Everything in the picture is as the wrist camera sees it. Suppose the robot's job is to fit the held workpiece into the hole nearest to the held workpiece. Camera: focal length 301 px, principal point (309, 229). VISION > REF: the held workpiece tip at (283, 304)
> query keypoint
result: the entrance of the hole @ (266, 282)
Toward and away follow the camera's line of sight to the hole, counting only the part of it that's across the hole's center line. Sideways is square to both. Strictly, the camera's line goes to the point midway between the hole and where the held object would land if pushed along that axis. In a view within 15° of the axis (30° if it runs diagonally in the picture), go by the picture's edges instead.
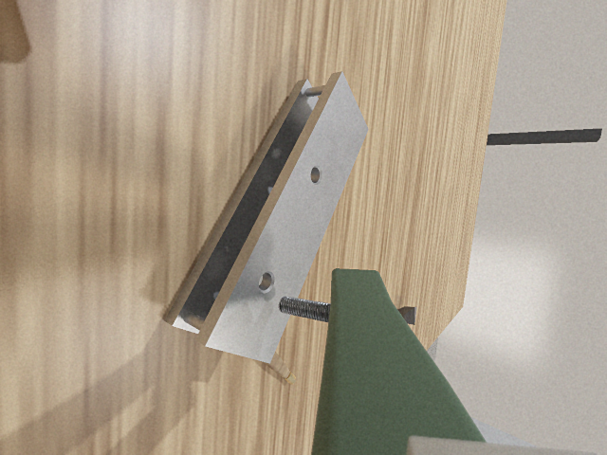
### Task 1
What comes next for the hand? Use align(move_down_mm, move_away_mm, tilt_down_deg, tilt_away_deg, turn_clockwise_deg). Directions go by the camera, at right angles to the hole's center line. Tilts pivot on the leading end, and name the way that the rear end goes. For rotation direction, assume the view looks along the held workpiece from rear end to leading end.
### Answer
align(-6.9, -8.2, 8, 0, 0)
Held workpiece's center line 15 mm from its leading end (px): (310, 309)
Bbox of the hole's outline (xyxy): [260, 273, 273, 291]
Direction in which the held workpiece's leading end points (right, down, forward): [-0.83, -0.01, 0.56]
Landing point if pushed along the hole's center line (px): (272, 300)
